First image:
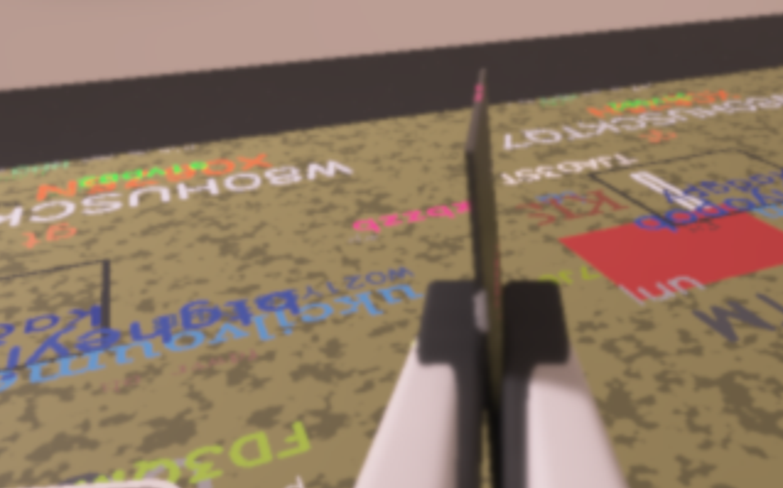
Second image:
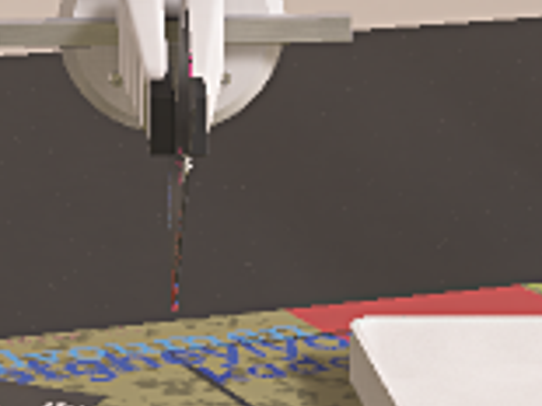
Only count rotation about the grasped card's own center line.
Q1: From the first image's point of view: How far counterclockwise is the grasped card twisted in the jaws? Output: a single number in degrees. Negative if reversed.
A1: 5
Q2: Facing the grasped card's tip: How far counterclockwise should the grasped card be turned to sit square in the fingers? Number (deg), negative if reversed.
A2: 5
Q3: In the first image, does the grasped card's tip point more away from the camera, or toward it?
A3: away
